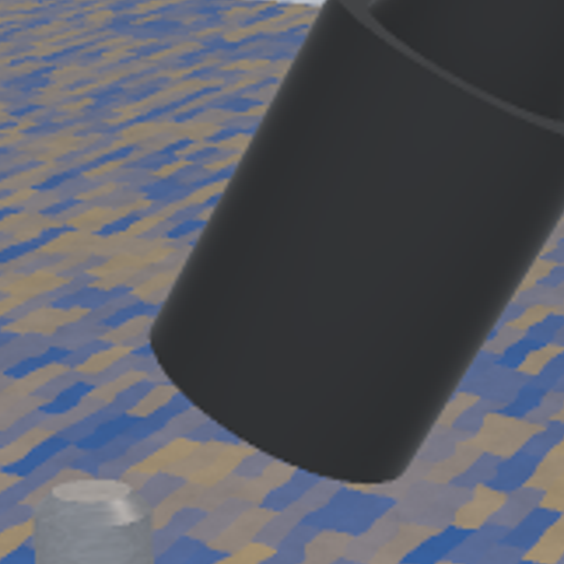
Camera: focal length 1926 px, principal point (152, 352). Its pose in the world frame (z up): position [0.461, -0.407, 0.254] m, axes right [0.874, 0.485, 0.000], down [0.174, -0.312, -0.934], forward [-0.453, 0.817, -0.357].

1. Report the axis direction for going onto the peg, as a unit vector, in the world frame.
[0.10, -0.11, -0.99]
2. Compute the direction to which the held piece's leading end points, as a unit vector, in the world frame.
[-0.41, -0.17, -0.90]
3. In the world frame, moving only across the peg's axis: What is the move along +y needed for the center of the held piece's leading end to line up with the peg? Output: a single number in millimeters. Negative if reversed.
-3.8
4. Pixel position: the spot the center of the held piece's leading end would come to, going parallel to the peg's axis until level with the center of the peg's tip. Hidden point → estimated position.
(279, 494)
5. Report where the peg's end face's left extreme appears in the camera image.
(52, 491)
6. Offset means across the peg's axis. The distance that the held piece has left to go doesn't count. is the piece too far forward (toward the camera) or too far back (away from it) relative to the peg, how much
too far forward, 1.9 mm
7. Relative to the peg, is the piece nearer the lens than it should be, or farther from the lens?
Nearer
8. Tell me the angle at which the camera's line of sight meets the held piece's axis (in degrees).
69.0
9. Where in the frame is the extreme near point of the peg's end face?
(90, 502)
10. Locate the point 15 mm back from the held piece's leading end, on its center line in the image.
(400, 184)
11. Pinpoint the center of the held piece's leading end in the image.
(277, 398)
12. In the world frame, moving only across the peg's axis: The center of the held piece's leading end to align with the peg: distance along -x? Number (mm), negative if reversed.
10.9
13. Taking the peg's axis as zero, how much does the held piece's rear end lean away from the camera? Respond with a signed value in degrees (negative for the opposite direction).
-11.6
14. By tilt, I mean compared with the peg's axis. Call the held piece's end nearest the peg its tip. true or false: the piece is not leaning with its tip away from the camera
false
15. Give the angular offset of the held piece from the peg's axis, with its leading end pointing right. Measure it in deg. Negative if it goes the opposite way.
-27.9
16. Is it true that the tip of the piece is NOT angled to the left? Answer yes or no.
no
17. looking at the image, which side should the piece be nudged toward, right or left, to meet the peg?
left
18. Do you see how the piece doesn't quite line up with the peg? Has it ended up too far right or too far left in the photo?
It's ended up too far right.
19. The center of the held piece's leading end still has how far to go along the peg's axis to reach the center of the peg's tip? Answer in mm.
6.0 mm
